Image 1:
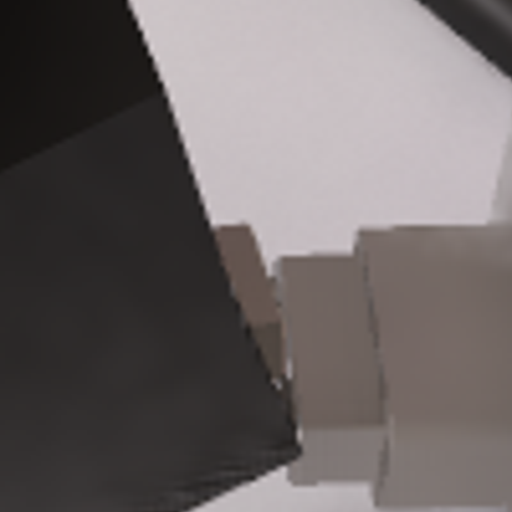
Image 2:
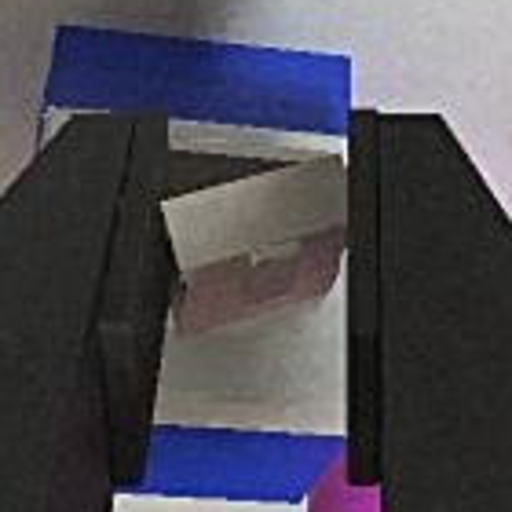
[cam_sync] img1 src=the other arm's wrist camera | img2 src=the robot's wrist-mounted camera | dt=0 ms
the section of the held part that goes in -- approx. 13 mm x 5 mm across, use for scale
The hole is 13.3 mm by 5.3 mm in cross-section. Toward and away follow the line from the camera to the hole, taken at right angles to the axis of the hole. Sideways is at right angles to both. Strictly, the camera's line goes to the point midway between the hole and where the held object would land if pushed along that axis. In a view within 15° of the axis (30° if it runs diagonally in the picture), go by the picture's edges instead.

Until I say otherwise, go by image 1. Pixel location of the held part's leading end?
x=269, y=297
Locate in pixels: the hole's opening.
x=281, y=369
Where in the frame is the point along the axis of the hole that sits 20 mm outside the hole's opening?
x=25, y=377
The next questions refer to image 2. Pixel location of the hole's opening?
x=244, y=185
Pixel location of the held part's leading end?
x=246, y=287
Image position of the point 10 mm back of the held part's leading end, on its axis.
x=258, y=234
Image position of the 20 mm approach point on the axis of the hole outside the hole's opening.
x=291, y=80
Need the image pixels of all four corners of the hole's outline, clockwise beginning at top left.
x=171, y=149, x=319, y=163, x=319, y=222, x=166, y=208
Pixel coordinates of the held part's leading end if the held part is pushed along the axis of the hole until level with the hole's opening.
x=242, y=294
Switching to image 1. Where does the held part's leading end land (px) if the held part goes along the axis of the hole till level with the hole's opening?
x=291, y=296
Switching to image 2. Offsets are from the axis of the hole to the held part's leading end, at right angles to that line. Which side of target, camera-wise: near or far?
Near.
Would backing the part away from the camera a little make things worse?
No
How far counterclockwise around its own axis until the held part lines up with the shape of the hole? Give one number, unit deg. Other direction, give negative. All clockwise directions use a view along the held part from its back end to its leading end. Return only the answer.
-19.5
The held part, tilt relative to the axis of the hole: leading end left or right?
Right
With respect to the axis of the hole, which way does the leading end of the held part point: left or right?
Right
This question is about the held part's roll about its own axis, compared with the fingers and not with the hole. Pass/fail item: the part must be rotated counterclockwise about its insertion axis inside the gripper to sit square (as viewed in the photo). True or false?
False
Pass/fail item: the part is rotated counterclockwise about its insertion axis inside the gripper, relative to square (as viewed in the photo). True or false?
True
